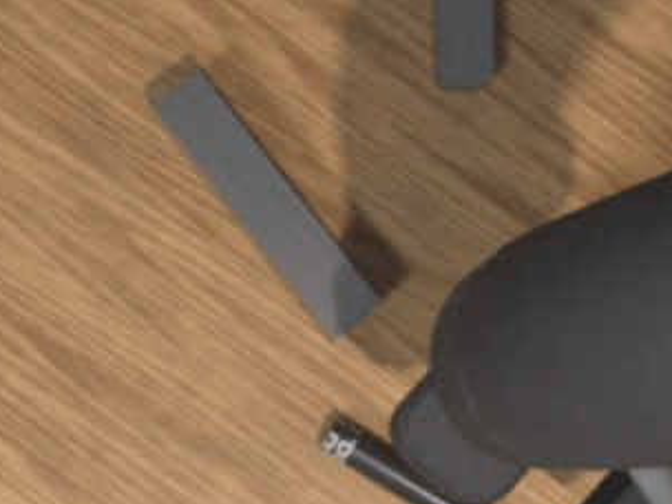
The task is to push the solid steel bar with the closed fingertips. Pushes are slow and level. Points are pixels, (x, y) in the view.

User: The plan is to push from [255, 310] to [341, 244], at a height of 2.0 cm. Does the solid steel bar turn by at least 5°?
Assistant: Yes

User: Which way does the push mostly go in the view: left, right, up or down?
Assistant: right
